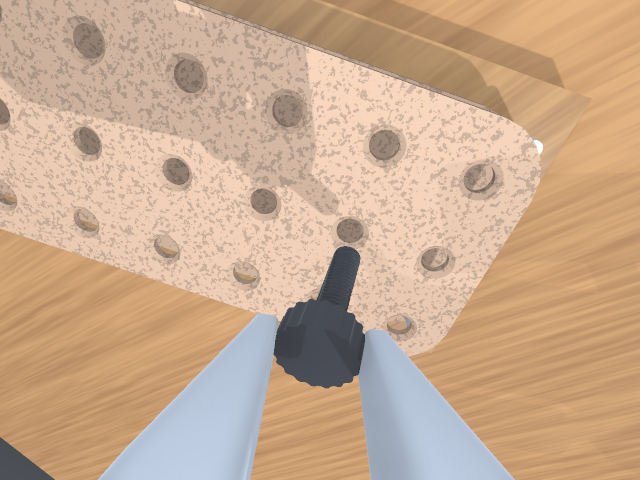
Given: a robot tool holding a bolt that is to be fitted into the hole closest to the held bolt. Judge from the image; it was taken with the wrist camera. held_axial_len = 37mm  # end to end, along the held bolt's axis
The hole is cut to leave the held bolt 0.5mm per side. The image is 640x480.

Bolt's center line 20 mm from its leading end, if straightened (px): (342, 297)
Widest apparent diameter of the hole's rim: 28 px
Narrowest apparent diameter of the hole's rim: 24 px
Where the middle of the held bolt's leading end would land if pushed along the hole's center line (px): (350, 232)
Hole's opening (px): (349, 233)
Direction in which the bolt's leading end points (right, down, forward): [0.24, -0.53, 0.81]
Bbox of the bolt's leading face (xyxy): [334, 245, 360, 267]
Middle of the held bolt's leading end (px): (347, 256)
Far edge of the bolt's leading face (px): (346, 267)
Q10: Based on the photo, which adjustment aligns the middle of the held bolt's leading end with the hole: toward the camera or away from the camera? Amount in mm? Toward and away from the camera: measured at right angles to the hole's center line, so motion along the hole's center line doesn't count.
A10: 0.3 mm away
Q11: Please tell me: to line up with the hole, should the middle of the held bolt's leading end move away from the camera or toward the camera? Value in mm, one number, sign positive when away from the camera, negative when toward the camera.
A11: 0.3
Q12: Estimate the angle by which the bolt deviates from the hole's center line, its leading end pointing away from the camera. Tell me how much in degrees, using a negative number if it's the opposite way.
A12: -6
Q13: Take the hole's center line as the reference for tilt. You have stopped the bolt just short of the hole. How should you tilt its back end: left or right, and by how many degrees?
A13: Right, 6°
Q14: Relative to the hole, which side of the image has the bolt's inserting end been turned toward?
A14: Right
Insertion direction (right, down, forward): [0.12, -0.46, 0.88]
